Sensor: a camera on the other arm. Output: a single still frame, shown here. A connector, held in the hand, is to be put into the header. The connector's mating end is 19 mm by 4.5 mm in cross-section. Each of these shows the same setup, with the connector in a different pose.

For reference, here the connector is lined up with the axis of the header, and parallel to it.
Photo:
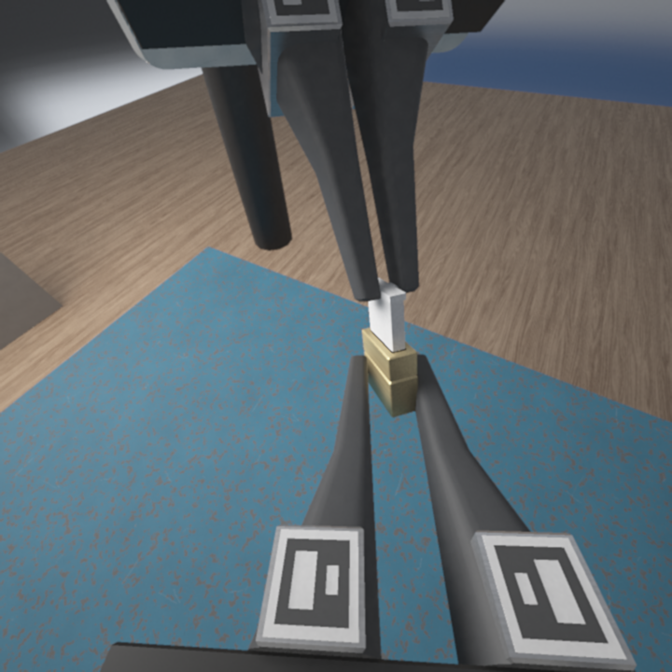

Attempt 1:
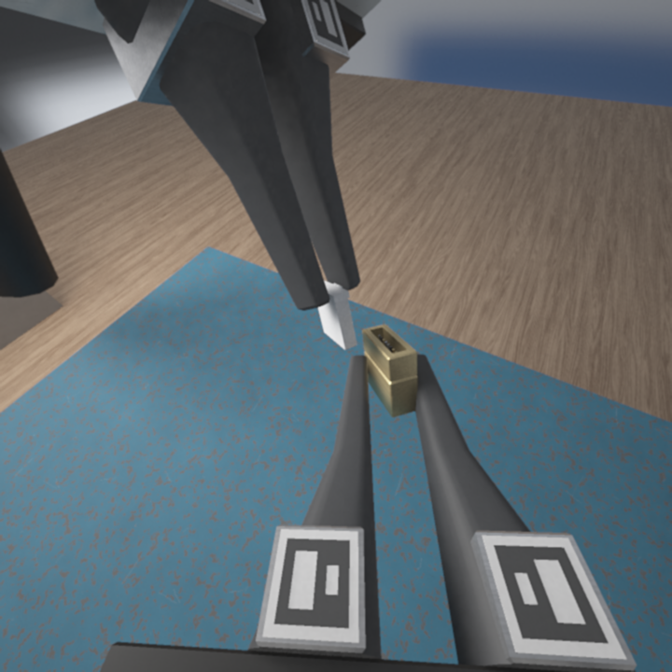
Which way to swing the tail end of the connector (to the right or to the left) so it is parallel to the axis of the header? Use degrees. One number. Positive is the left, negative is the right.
-4
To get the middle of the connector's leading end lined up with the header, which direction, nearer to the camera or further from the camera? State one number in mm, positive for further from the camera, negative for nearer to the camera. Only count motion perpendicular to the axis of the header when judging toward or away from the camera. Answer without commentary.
-2
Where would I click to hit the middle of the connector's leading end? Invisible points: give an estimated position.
(339, 338)
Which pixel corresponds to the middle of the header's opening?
(386, 339)
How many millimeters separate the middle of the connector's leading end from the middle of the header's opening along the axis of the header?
1 mm

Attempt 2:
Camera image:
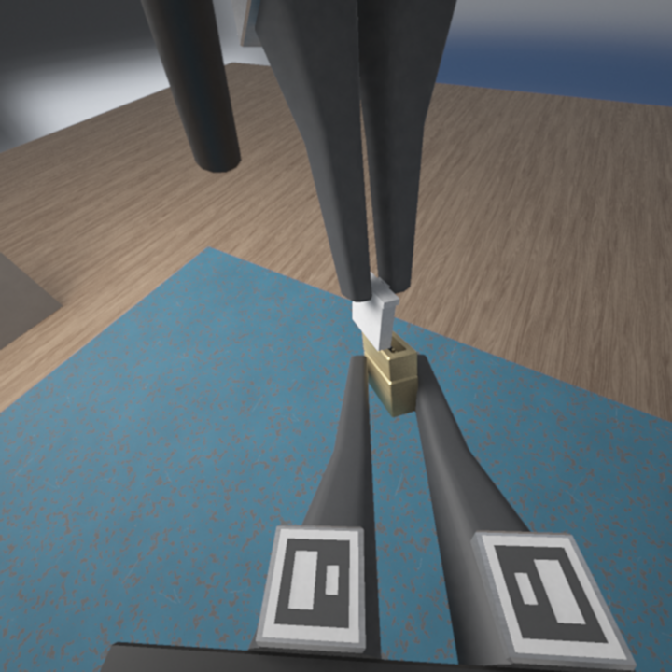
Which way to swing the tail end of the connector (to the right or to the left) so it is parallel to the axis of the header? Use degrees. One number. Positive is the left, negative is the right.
7
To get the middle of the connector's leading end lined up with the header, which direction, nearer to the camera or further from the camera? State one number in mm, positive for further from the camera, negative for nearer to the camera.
1
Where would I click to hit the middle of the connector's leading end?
(370, 332)
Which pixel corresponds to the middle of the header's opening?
(386, 339)
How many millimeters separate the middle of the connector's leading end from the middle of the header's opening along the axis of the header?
4 mm

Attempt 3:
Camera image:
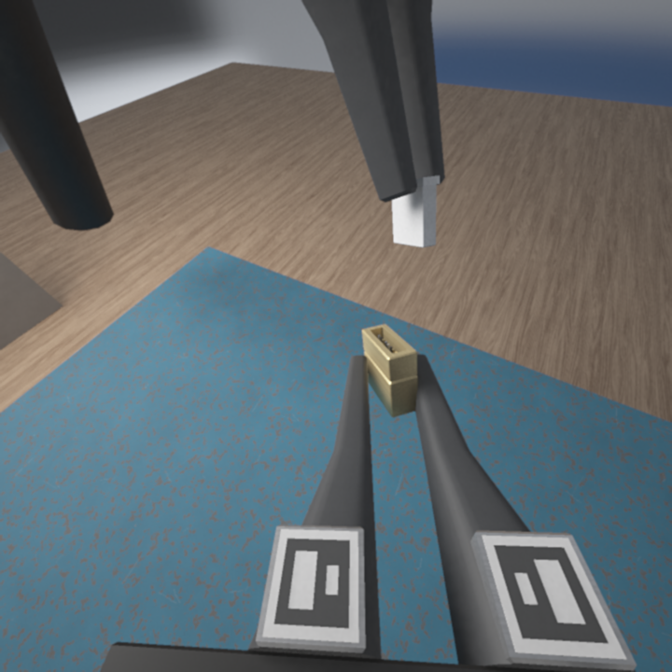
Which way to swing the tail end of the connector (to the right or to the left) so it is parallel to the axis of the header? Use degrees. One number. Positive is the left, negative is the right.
0
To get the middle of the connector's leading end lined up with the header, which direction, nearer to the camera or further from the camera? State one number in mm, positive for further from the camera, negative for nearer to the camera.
-12
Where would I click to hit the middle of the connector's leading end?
(413, 244)
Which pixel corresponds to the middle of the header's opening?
(386, 339)
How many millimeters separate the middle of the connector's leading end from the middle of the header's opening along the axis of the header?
28 mm

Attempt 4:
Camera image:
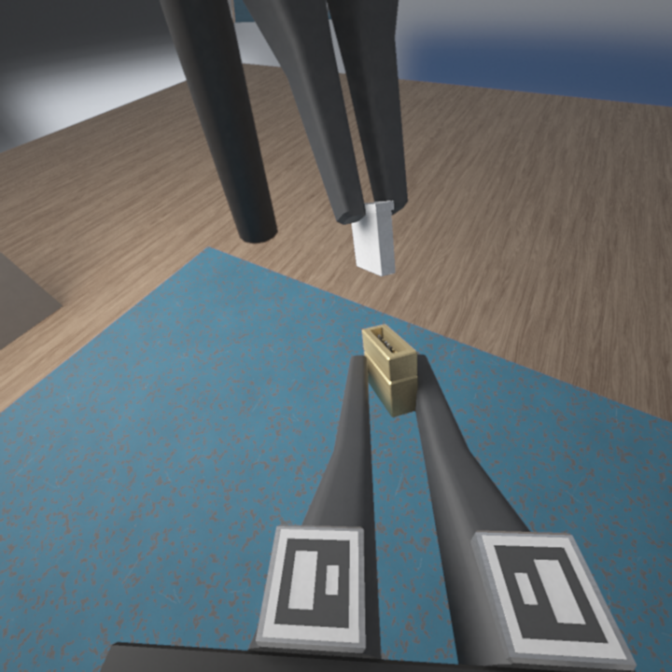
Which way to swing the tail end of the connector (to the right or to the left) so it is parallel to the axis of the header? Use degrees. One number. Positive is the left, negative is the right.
-1
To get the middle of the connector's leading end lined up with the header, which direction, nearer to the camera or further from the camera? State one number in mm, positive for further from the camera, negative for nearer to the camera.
1
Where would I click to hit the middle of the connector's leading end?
(374, 269)
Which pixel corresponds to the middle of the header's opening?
(386, 339)
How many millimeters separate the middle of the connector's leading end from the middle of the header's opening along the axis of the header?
24 mm
